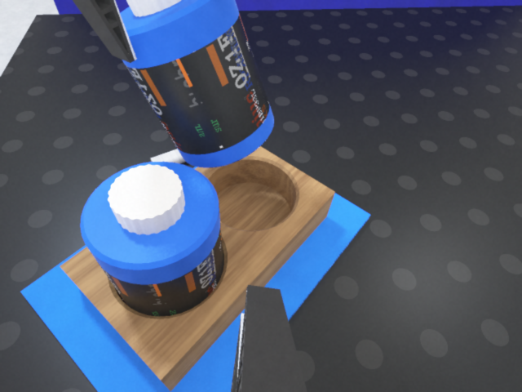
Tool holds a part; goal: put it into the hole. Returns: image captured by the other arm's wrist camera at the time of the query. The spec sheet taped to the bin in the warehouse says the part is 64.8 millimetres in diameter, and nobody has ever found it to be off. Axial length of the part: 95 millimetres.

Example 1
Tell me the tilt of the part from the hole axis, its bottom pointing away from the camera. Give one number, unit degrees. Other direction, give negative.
-6

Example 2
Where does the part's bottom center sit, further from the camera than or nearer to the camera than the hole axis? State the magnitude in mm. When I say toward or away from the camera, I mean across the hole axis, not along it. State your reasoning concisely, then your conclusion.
Bottom at [227, 135], hole at [250, 190]
Gap along the axis ≈ 38.2 mm
Pushed straight in, it lands at [228, 175]
Its miss has a component of 15.1 px further from the camera
Scale that way ≈ 1.03 px/mm
Offset = 15.1 / 1.03 = 14.7 mm
Answer: further, 14.7 mm

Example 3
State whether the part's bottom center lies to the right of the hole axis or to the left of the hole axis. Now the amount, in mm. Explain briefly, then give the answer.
Bottom at [227, 135], hole at [250, 190]
Gap along the axis ≈ 38.2 mm
Pushed straight in, it lands at [228, 175]
Its miss has a component of 21.6 px to the left
Scale that way ≈ 1.37 px/mm
Offset = 21.6 / 1.37 = 15.8 mm
Answer: left, 15.8 mm

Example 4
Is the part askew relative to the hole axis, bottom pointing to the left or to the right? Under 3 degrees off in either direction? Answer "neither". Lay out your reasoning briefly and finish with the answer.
Bottom at [227, 135]
50 mm back along its center line: [194, 64]
If it were straight, that would be at [225, 64]
The difference has a component of 31.6 px to the left
At about 1.84 px/mm, that's 31.6 / 1.84 = 17.2 mm
Its upper end leans asin(17.2 / 50) = 20° that way, so its bottom points to the right
Answer: right
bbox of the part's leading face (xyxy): [185, 108, 271, 167]
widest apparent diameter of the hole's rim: 92 px
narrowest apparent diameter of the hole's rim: 71 px
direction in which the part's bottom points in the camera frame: [0.30, 0.66, 0.68]
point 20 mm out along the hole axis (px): [251, 171]
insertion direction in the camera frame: [-0.05, 0.63, 0.77]
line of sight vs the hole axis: 40 degrees
